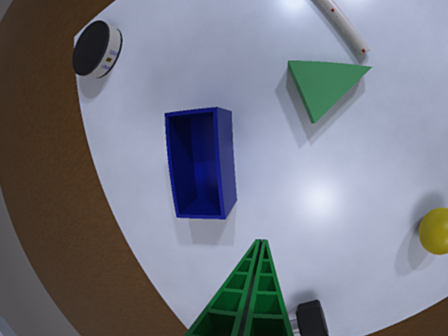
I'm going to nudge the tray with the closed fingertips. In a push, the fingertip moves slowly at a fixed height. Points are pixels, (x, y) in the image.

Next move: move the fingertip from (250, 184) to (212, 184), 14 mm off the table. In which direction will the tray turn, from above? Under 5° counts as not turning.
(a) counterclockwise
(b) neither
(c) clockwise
c
